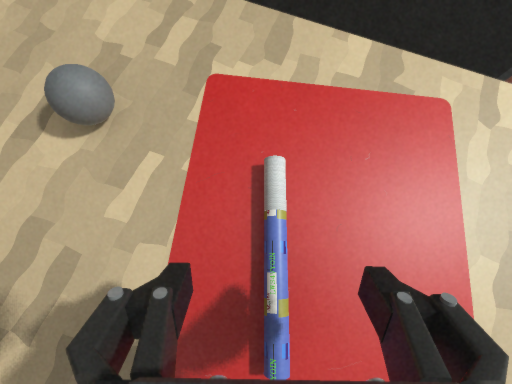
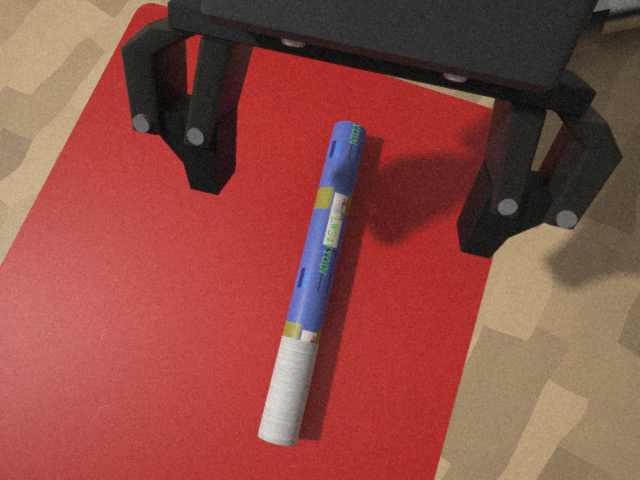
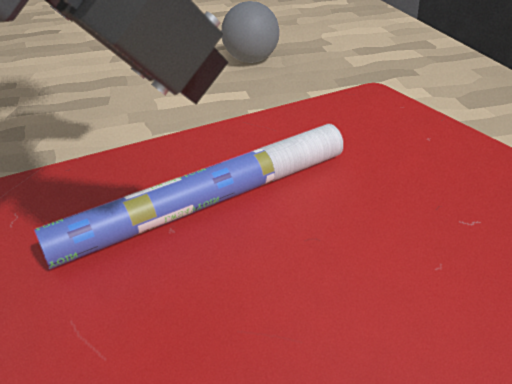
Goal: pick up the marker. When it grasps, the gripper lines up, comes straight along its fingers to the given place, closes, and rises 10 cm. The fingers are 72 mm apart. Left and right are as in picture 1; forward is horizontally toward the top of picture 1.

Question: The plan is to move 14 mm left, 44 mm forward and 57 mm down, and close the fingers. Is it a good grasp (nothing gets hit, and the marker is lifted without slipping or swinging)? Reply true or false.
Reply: true

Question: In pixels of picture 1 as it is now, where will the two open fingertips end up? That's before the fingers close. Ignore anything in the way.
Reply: (196, 205) and (299, 207)
